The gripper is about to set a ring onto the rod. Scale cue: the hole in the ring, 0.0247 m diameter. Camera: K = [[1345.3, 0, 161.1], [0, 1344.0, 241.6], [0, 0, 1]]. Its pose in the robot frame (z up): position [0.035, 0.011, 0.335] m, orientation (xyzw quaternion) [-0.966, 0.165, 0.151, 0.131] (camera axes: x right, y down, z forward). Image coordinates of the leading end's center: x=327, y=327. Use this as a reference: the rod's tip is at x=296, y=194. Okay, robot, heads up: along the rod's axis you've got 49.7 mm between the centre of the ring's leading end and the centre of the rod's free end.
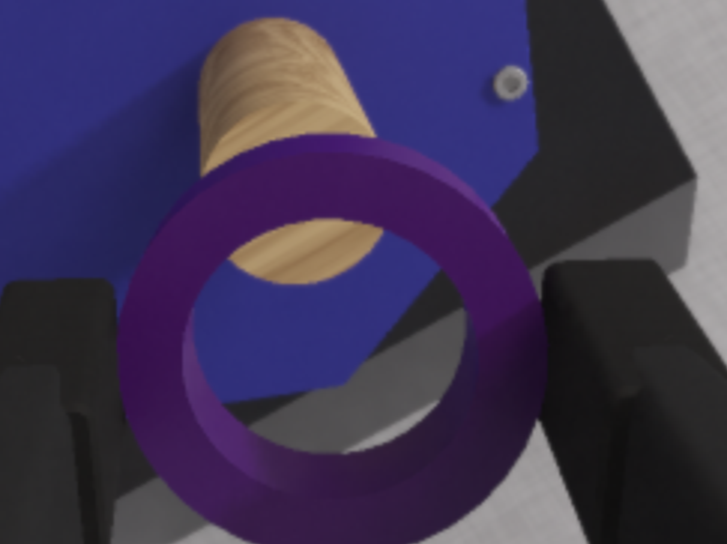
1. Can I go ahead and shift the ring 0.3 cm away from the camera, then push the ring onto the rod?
Not yet. Swing the ring's rear end 3° right and 6° away from the camera, pivoting on its leading end. Then make that move, and slide it straight on.
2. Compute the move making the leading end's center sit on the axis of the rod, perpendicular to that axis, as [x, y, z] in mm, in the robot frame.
[-0.3, -2.3, -1.6]
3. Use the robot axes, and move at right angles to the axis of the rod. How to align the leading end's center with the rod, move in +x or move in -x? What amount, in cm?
0.0 cm
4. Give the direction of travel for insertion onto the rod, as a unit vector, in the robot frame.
[-0.10, 0.58, -0.81]
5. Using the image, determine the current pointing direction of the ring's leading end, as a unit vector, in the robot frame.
[-0.06, 0.48, -0.88]
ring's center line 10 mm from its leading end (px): x=328, y=362
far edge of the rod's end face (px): x=317, y=281
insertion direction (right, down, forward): [0.02, -0.33, 0.94]
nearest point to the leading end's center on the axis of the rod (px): x=336, y=354
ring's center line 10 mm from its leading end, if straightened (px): x=338, y=373
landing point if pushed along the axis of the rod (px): x=290, y=174
